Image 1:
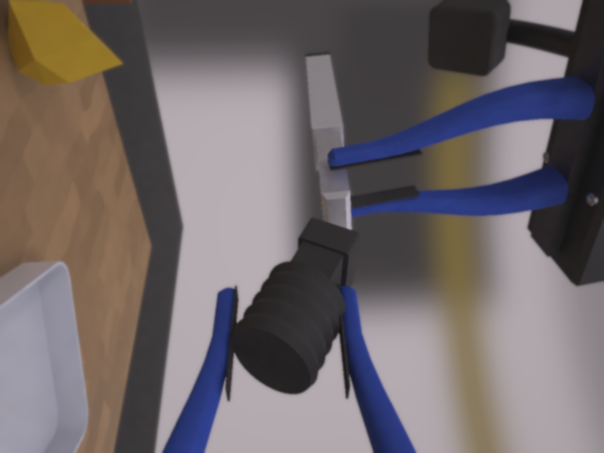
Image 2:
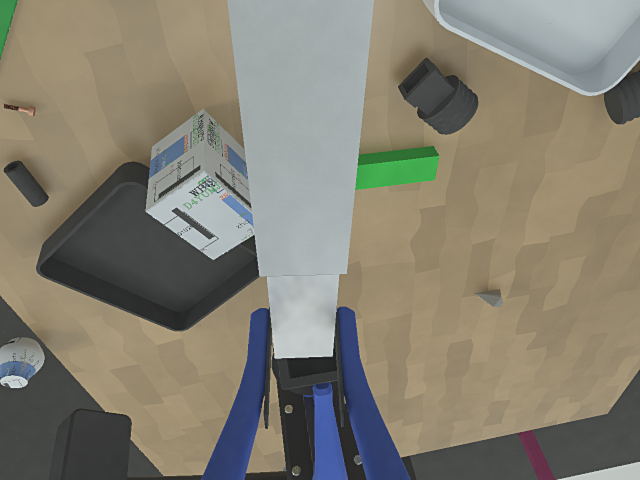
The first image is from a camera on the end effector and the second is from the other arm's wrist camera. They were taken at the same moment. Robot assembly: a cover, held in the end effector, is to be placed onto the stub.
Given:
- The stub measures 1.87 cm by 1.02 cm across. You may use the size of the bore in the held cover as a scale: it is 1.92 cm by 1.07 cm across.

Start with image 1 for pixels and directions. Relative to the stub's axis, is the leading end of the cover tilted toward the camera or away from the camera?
Toward

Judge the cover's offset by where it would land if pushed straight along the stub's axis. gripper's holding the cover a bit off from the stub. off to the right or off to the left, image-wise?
to the left

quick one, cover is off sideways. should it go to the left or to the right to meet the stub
to the right

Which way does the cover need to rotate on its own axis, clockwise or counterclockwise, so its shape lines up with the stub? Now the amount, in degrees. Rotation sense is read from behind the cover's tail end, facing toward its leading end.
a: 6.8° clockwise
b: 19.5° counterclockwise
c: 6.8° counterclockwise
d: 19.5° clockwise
c

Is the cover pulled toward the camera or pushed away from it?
pushed

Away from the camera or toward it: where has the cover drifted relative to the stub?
Away from it

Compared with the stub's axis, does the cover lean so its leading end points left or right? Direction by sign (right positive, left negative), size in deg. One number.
26.6

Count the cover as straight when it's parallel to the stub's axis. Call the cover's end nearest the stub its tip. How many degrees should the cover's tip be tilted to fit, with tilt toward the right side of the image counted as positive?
-26.6°
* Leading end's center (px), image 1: (333, 250)
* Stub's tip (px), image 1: (337, 215)
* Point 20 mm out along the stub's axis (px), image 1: (342, 252)
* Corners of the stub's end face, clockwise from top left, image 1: (327, 199), (345, 198), (347, 230), (329, 232)
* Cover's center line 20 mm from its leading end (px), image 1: (309, 292)
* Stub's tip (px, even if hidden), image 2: (303, 346)
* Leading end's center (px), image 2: (314, 358)
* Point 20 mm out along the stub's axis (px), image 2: (303, 373)
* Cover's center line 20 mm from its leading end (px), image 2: (315, 359)
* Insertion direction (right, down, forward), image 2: [0.02, -0.65, -0.76]
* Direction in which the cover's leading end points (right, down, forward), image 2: [-0.01, -0.24, -0.97]
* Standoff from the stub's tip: 14 mm
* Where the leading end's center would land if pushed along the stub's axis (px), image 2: (314, 338)
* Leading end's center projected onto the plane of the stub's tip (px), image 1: (330, 224)
